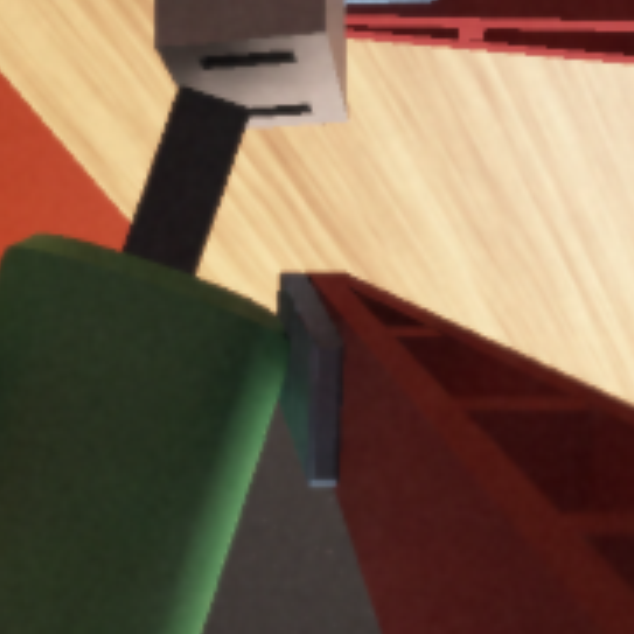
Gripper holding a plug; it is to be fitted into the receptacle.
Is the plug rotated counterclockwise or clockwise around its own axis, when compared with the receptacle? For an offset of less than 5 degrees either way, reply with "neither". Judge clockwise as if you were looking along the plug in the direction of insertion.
Clockwise
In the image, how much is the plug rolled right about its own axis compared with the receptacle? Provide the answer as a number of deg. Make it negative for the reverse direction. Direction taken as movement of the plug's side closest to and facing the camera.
14
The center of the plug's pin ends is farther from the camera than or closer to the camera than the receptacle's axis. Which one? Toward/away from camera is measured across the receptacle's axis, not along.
Farther
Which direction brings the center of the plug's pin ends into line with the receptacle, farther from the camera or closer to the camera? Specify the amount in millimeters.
3.5 mm closer
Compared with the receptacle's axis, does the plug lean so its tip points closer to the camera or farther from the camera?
Closer
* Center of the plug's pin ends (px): (210, 118)
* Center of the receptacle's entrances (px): (258, 87)
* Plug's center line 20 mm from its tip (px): (135, 337)
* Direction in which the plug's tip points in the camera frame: [0.32, -0.94, 0.13]
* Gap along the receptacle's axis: 1.4 mm
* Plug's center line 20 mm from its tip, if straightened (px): (212, 347)
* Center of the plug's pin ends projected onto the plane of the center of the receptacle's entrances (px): (210, 102)
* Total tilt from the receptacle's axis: 19 degrees
